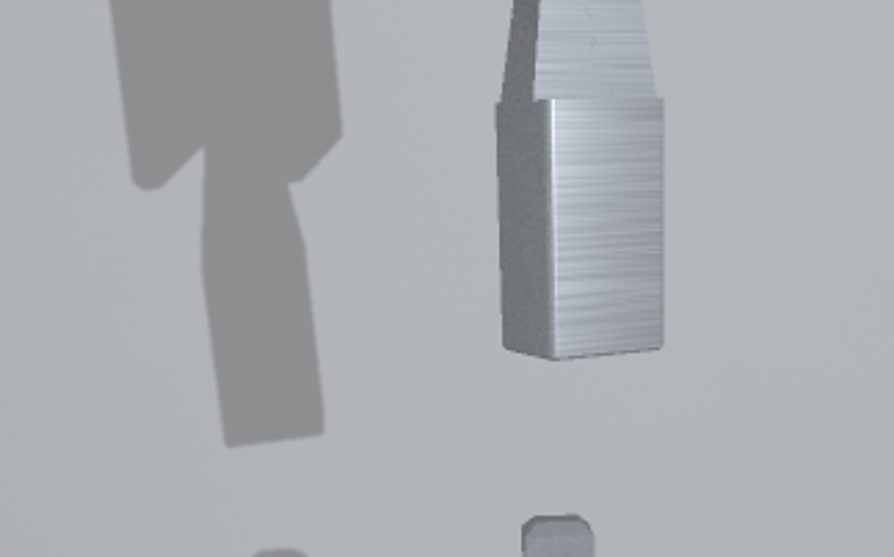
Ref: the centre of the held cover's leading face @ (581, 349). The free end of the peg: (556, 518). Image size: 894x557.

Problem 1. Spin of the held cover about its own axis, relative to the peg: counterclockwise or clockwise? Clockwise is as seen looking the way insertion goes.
Counterclockwise

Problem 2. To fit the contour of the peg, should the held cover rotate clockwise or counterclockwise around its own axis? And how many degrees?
24° clockwise

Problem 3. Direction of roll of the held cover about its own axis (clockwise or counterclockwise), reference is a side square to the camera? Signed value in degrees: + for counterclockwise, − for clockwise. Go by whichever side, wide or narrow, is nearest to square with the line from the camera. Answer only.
30

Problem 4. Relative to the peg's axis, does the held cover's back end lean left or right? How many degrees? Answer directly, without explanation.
0°

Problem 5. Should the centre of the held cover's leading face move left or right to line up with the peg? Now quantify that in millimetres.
2.3 mm left

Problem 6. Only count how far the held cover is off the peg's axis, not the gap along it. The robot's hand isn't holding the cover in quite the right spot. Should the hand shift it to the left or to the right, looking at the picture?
It should shift it to the left.

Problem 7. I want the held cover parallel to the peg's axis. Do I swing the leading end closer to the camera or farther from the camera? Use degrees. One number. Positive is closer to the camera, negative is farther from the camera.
0
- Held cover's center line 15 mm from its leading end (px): (579, 150)
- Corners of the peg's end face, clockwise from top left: (534, 516), (577, 514), (580, 520), (536, 522)
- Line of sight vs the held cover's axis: 82°
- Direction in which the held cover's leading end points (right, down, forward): [0.03, 0.95, 0.32]
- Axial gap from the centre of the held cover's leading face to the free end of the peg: 13.8 mm
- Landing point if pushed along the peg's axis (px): (584, 518)
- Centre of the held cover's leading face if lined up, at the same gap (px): (553, 349)
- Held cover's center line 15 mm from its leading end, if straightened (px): (579, 150)
